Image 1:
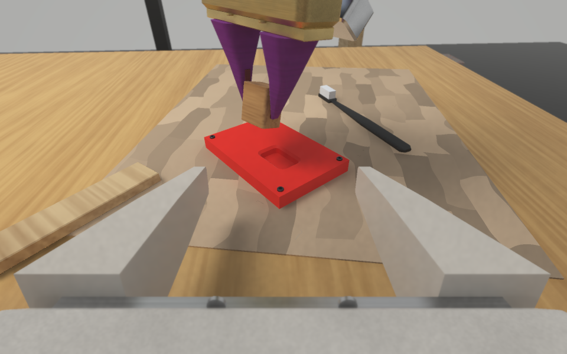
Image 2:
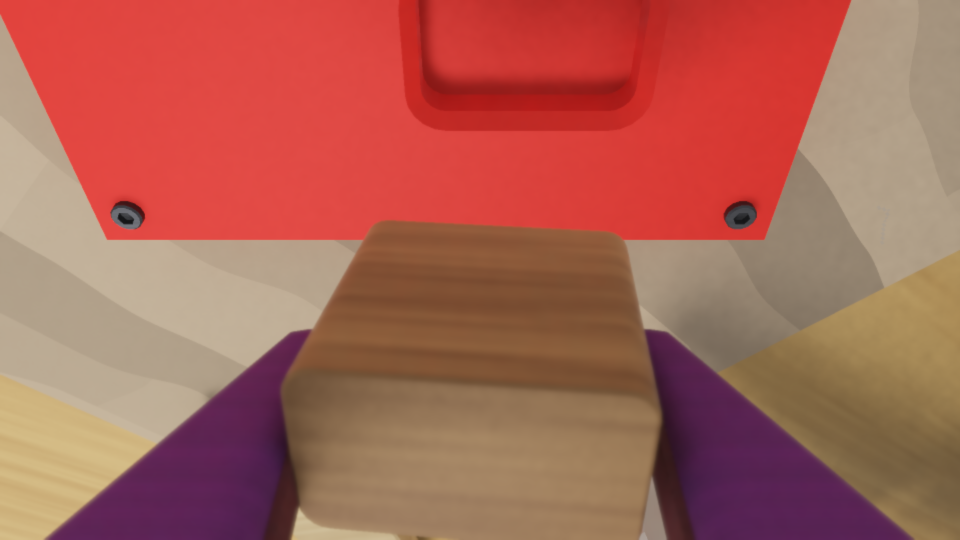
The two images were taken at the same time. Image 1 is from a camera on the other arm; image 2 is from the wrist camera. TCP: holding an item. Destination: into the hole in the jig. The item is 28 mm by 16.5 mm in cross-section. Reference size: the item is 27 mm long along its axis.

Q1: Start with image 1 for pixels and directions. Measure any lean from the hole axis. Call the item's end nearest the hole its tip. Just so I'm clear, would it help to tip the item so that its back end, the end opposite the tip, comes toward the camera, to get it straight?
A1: Yes
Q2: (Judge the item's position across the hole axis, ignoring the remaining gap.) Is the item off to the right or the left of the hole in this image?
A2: The left
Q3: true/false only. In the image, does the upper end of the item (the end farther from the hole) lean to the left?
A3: false
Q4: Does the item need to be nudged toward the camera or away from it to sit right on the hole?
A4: Away from it
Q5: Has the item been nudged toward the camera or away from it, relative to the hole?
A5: Toward it
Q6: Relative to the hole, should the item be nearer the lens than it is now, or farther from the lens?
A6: Farther
